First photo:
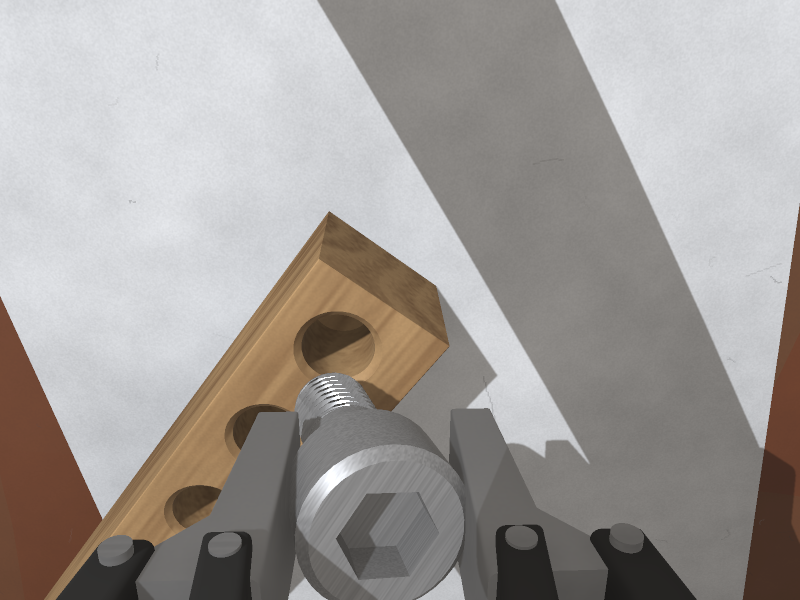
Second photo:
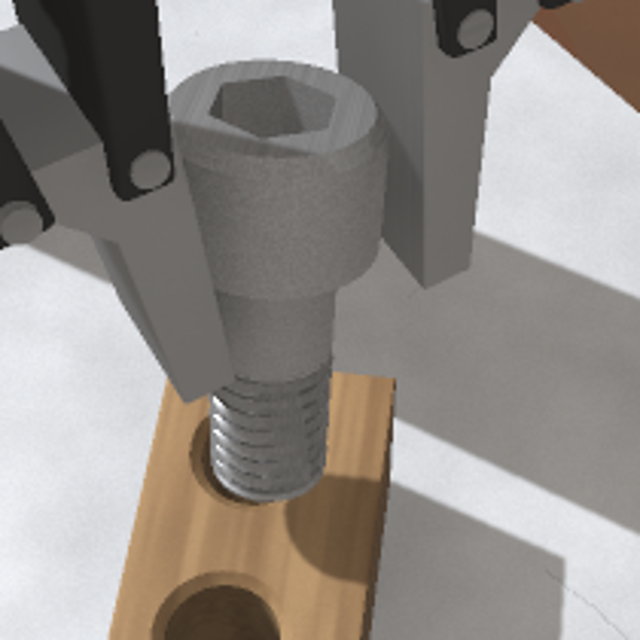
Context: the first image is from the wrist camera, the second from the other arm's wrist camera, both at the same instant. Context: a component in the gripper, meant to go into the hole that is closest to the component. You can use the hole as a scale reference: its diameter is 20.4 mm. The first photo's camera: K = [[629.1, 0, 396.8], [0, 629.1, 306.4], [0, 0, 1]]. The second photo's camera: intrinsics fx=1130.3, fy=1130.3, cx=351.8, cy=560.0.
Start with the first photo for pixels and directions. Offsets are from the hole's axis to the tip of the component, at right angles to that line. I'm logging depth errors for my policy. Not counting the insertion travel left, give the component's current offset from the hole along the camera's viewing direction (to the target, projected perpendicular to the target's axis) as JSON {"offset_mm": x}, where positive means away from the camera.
{"offset_mm": 10.1}
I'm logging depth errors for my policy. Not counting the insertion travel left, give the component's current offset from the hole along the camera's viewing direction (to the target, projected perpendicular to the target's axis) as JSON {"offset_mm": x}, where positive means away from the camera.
{"offset_mm": 10.1}
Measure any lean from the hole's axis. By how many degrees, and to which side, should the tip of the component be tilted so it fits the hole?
10.7° to the right
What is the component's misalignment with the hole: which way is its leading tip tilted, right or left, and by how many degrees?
Left, 10.7 degrees
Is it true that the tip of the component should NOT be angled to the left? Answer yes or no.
yes
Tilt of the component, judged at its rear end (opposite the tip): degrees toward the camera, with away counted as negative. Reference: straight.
15.8°
